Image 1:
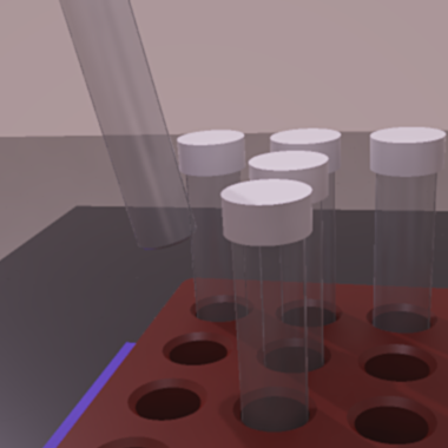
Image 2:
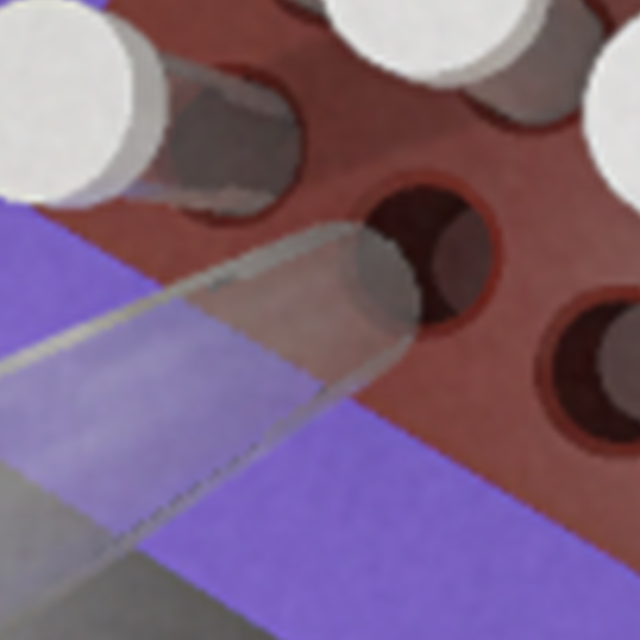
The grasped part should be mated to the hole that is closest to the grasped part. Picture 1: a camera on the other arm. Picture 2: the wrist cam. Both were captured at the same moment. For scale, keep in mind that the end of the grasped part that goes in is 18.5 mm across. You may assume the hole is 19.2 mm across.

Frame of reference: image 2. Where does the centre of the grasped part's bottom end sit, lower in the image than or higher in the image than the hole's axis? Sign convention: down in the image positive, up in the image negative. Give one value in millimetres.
+6
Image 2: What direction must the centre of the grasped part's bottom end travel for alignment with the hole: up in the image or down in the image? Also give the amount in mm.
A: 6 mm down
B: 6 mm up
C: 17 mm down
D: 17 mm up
B
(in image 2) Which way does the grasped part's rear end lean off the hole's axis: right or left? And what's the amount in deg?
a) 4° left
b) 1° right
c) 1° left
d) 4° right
a
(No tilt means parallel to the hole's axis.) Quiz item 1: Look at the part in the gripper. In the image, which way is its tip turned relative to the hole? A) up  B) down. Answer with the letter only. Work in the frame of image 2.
A
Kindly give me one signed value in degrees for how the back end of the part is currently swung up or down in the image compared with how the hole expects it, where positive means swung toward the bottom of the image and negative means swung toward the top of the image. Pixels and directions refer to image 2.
+11°
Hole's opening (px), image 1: [197, 348]
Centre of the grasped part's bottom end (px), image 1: [168, 239]
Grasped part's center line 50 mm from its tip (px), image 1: [117, 75]
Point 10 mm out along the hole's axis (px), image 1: [195, 320]
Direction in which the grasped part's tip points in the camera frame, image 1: [0.27, 0.90, 0.34]
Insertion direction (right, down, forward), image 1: [0.07, 0.92, 0.38]
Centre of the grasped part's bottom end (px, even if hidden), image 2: [345, 301]
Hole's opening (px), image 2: [419, 254]
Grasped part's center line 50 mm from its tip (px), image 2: [156, 404]
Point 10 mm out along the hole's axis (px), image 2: [401, 252]
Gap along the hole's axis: 39 mm
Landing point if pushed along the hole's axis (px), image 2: [423, 302]
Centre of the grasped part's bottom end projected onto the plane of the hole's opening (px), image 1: [178, 352]
